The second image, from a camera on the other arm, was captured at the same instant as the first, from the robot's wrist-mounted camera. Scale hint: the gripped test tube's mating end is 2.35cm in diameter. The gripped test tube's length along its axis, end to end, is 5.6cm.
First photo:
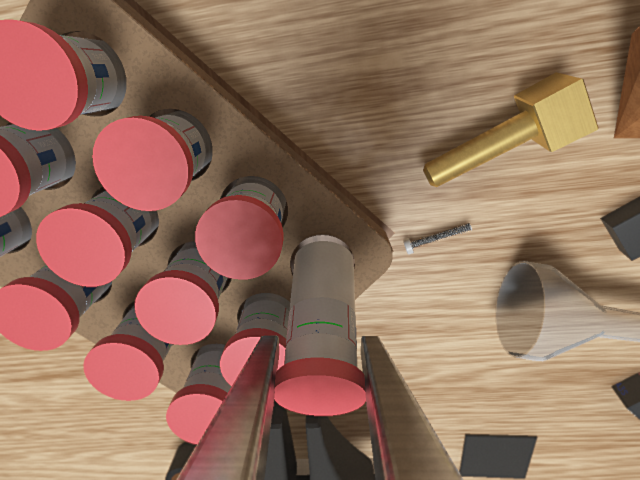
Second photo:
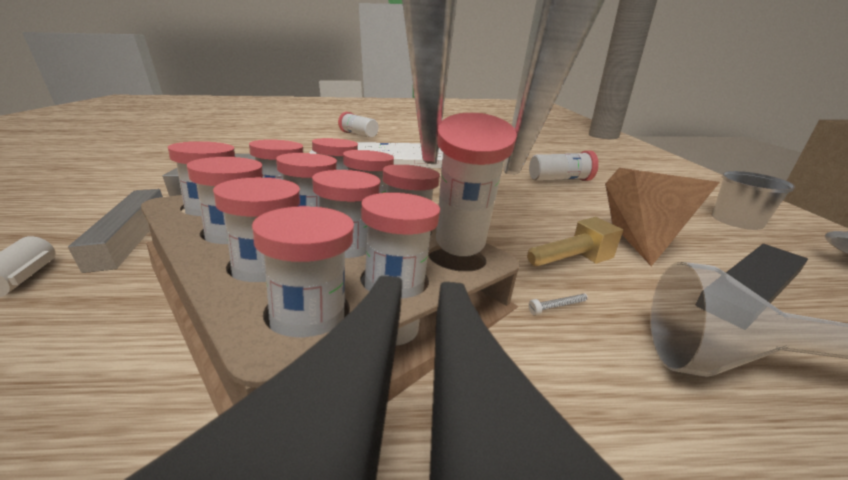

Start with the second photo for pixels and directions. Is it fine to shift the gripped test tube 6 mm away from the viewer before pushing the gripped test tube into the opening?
Not yet. That move goes the wrong way. Tilt the gripped test tube's tail end 21.3° away from the viewer, pivoting on its tip. Shift the gripped test tube 6 mm toward the viewer. Then slide it straight in.

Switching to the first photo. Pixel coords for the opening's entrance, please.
[322, 265]

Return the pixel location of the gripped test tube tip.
[324, 259]

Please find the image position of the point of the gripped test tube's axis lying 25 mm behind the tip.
[322, 311]

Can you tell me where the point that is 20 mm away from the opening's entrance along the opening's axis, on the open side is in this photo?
[322, 289]

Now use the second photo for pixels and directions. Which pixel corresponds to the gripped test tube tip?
[460, 239]

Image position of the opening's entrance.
[457, 256]

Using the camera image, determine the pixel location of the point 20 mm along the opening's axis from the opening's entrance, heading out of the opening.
[463, 216]

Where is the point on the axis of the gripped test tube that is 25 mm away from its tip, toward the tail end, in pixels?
[467, 197]

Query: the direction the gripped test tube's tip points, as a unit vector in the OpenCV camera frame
[-0.03, 0.70, 0.71]

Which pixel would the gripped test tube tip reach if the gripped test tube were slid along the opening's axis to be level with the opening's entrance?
[458, 251]

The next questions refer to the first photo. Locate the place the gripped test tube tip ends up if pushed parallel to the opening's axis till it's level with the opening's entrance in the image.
[323, 252]

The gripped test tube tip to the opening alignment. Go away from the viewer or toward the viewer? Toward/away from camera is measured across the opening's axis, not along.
Away

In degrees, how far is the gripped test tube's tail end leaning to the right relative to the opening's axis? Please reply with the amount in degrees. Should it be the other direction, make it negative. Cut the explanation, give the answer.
-2.2

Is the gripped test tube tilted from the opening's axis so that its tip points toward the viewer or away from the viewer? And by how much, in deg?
21.2° toward

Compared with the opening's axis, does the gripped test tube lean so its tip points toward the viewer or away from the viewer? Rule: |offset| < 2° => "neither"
Toward
